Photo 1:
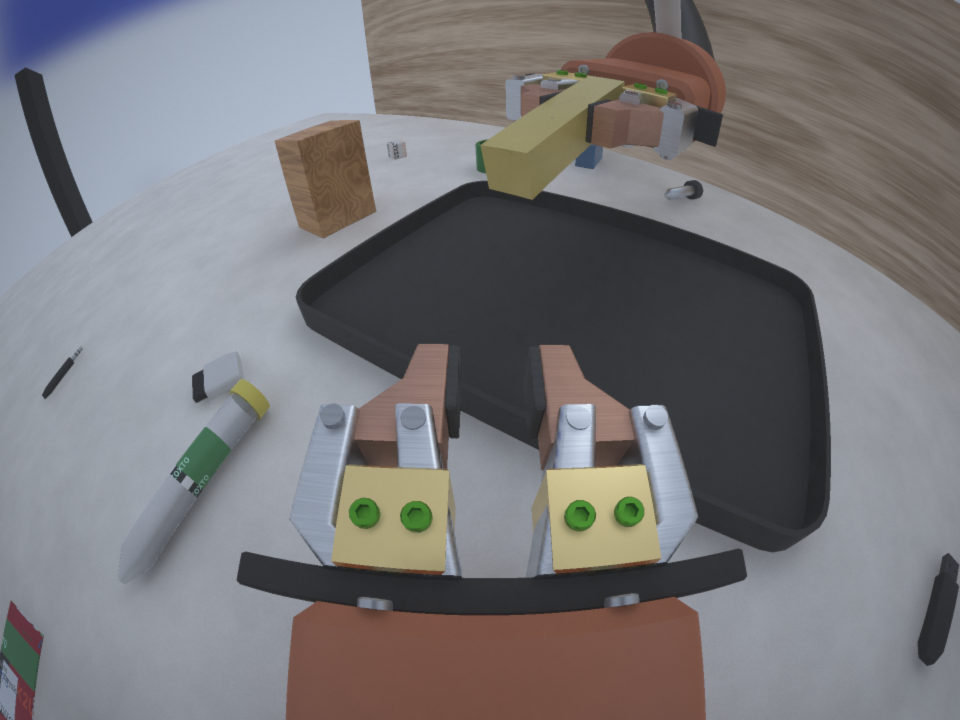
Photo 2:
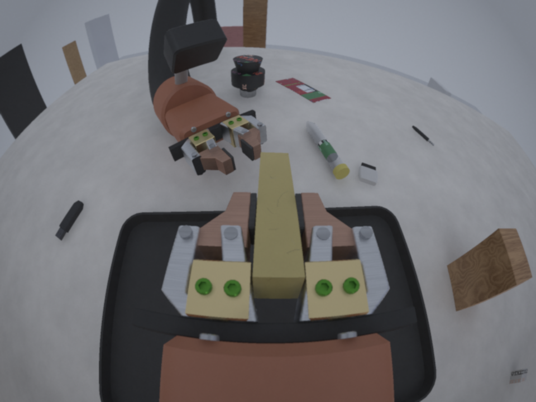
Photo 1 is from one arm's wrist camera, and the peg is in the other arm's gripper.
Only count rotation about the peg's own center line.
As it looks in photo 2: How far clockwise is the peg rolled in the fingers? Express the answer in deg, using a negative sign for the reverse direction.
1.3
